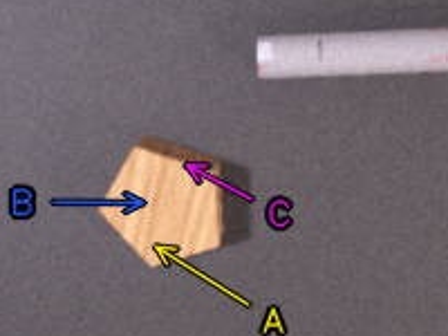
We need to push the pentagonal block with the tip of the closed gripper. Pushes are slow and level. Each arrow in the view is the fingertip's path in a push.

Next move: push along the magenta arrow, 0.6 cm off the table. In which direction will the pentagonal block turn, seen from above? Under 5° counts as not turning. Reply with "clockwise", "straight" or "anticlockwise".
anticlockwise

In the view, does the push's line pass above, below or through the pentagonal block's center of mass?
Above it

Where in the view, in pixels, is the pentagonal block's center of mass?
(167, 202)

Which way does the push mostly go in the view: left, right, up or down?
left

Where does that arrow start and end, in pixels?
From (251, 199) to (187, 165)
